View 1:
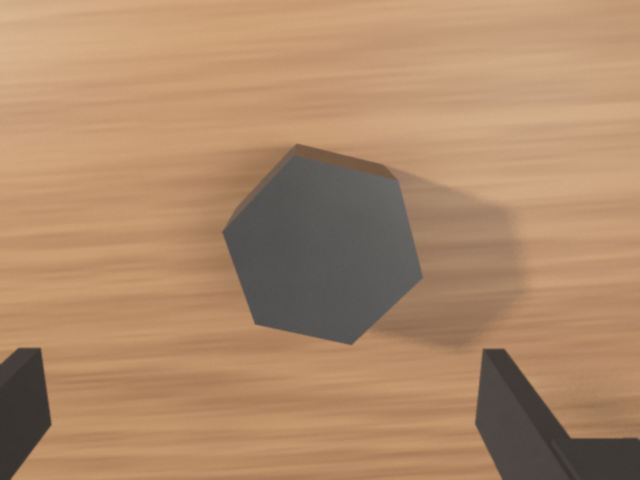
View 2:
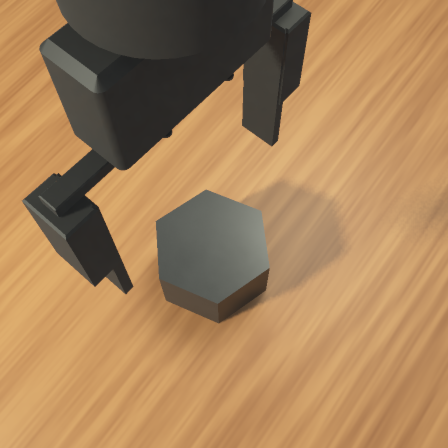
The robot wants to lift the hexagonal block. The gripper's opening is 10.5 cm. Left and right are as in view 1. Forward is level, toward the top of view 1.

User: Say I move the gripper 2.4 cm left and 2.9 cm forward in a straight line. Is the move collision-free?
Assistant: Yes.
